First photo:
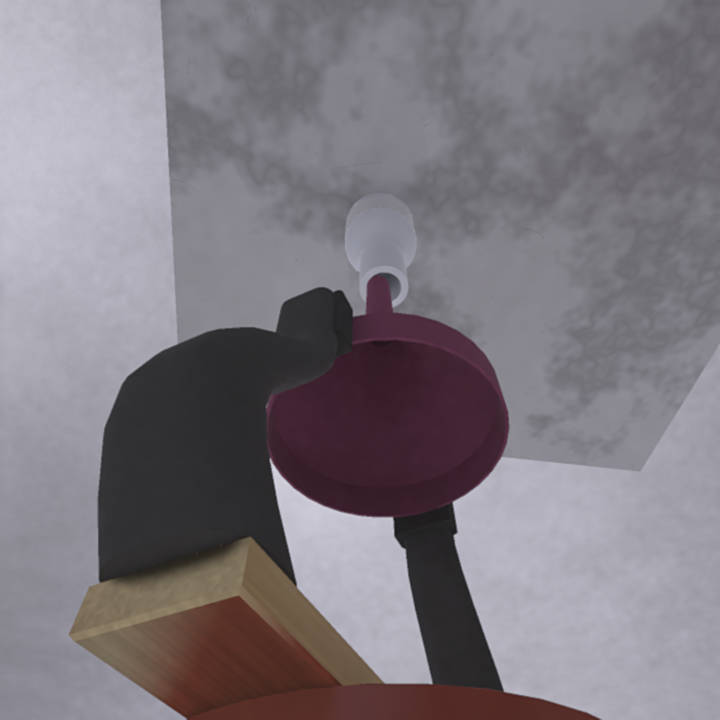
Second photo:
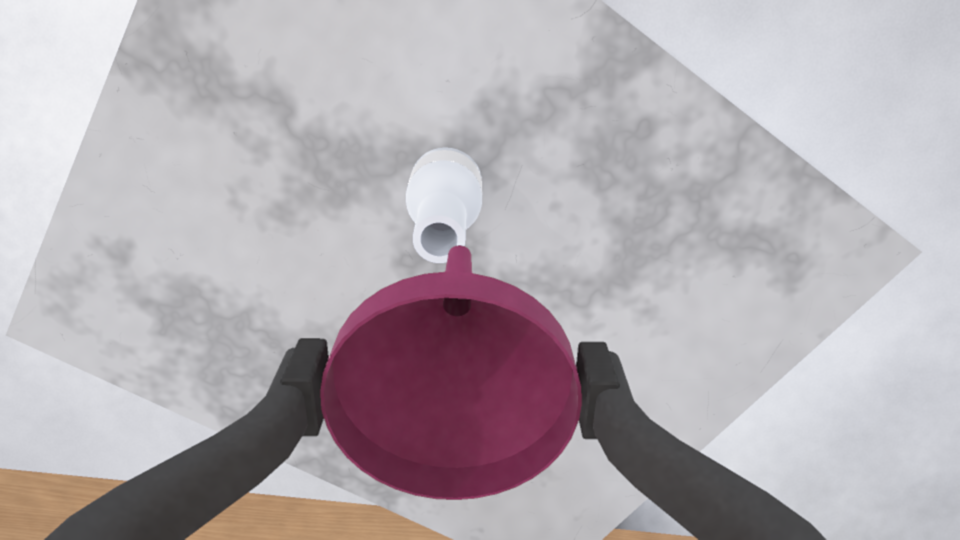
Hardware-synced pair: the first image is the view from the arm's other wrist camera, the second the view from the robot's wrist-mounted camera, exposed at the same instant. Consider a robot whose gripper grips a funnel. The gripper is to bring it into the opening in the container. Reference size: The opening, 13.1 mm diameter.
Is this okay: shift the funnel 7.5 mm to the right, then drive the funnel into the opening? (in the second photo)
No. That move goes the wrong way. Shift the funnel 7.5 mm to the left. Then push it straight in.
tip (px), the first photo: (378, 285)
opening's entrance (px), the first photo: (383, 288)
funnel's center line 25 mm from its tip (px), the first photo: (380, 323)
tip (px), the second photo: (459, 255)
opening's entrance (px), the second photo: (439, 239)
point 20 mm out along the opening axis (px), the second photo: (435, 265)
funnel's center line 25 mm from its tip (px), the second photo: (457, 292)
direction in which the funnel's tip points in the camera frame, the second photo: [0.00, -0.46, 0.89]
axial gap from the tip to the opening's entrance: 11.2 mm
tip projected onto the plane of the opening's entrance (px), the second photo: (460, 241)
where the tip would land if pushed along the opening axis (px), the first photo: (377, 271)

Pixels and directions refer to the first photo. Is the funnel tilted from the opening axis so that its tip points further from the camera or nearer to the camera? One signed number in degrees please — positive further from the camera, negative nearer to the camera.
0
